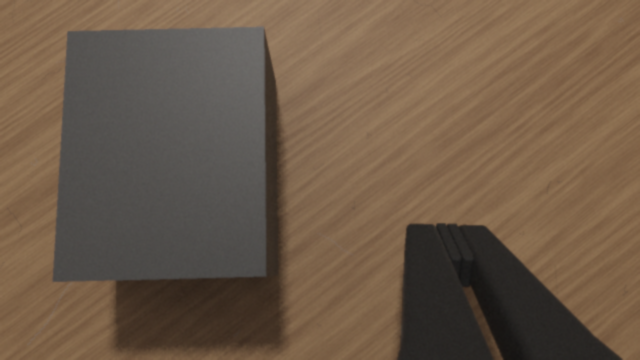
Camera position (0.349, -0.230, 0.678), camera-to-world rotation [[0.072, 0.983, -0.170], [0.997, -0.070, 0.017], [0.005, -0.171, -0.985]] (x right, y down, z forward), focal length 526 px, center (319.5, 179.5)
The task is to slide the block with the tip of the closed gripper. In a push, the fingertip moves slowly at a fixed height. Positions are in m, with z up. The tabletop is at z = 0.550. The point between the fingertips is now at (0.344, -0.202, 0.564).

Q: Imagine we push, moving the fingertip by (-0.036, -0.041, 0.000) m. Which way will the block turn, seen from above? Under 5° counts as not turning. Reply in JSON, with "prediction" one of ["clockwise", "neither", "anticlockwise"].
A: {"prediction": "anticlockwise"}

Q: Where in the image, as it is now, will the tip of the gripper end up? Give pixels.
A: (244, 90)
